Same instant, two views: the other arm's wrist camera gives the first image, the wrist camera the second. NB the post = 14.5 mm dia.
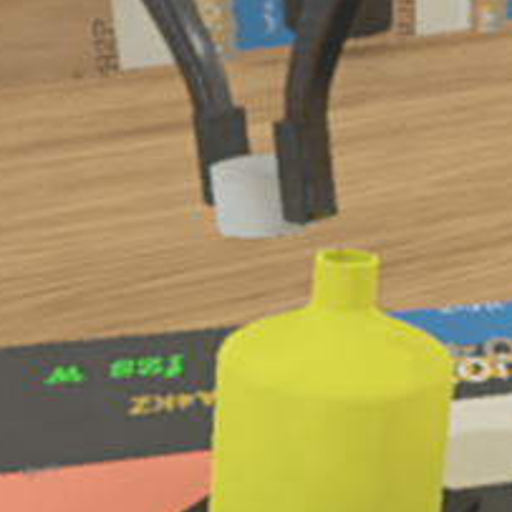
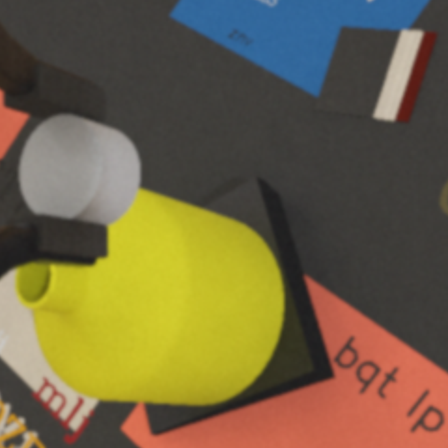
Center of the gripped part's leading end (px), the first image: (269, 225)
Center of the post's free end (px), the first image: (347, 257)
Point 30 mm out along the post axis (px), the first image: (357, 131)
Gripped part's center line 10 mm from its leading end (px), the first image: (263, 176)
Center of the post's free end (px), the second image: (33, 278)
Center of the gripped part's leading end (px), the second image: (99, 178)
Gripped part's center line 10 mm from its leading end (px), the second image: (68, 170)
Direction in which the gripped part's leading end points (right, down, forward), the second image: [0.57, -0.01, 0.82]
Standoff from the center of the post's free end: 15.0 mm
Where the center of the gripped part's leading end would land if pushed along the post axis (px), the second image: (148, 194)
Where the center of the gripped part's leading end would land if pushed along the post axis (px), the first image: (264, 296)

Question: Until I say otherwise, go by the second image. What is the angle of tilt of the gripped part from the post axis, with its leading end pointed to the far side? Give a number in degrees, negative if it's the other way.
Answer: 9

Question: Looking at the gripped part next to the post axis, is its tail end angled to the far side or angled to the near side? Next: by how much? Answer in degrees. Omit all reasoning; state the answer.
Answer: Near side, 9°

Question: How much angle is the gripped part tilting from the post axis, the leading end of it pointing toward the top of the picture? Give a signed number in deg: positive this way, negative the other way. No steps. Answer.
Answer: 4

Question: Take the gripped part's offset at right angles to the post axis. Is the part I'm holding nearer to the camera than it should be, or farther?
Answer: It's nearer than it should be.

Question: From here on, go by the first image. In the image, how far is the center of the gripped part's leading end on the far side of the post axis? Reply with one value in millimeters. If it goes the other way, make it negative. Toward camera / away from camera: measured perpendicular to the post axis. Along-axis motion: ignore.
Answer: -34.2

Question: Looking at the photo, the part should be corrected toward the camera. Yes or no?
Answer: No
